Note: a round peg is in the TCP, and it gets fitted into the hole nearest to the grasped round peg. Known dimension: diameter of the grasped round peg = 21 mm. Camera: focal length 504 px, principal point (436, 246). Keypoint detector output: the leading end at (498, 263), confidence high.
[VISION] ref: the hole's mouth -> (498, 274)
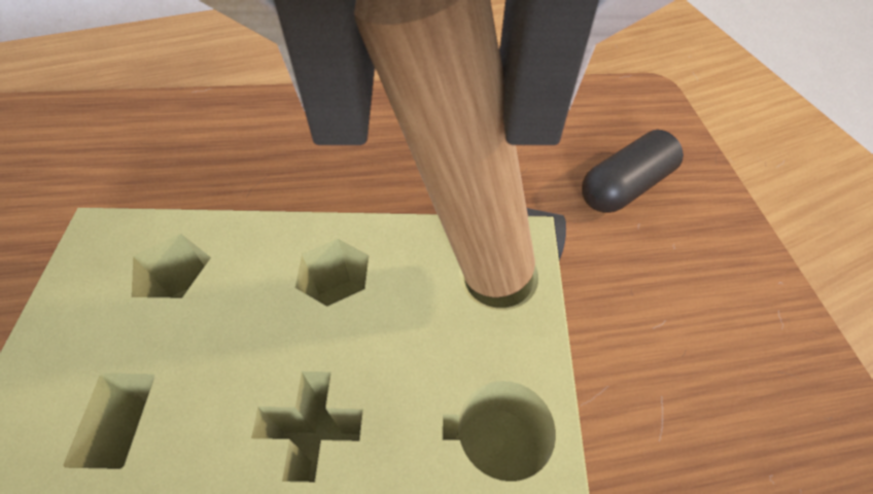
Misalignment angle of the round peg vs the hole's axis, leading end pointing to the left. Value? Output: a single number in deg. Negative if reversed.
-14
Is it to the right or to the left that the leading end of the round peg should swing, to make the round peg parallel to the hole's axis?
left
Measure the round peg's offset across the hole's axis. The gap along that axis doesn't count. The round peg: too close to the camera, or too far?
Too close
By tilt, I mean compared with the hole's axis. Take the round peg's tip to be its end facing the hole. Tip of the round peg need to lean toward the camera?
Yes
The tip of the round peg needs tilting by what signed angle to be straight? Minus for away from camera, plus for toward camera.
+5°
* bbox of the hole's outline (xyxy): [464, 245, 534, 306]
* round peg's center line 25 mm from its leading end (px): (483, 213)
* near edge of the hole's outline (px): (492, 305)
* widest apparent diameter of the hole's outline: 71 px
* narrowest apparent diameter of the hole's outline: 60 px
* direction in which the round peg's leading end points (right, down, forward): [0.25, 0.52, 0.82]
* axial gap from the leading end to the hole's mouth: 1.3 cm
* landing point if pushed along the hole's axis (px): (493, 285)
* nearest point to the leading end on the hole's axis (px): (503, 252)
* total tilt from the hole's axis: 14 degrees
